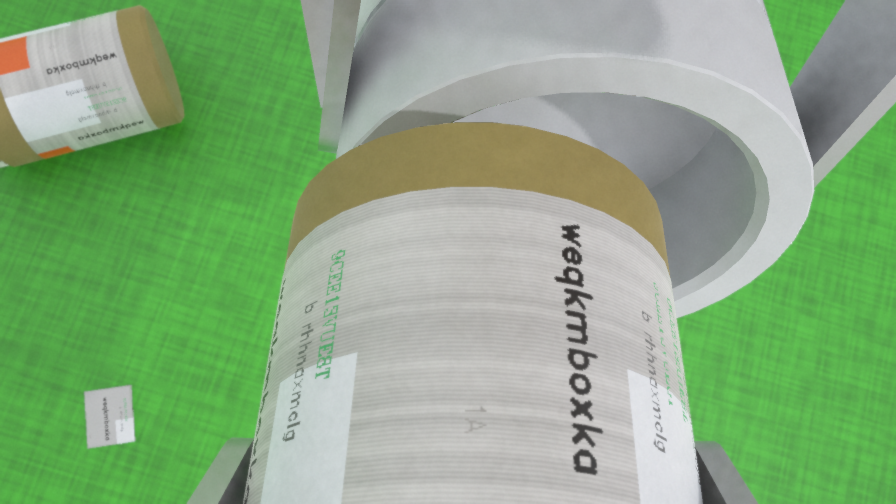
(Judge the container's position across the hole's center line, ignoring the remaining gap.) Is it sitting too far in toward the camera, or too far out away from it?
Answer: Too far in toward the camera

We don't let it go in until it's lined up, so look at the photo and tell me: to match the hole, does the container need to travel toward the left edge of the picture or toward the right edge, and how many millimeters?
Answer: Toward the right edge, 14 mm

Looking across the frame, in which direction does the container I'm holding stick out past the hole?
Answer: To the left.

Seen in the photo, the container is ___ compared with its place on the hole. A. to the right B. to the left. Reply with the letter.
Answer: B
